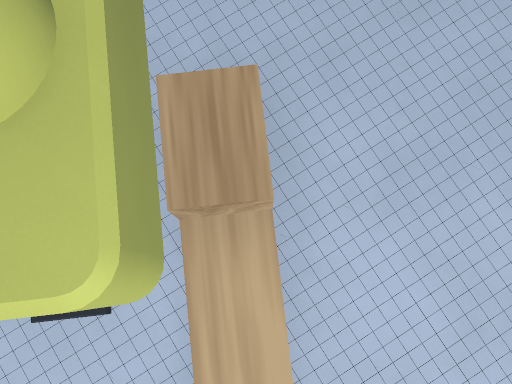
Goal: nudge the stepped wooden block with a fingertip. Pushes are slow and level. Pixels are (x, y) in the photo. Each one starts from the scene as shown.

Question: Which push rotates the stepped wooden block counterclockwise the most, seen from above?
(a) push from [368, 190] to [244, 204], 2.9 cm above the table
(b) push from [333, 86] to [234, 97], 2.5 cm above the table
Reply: (b)
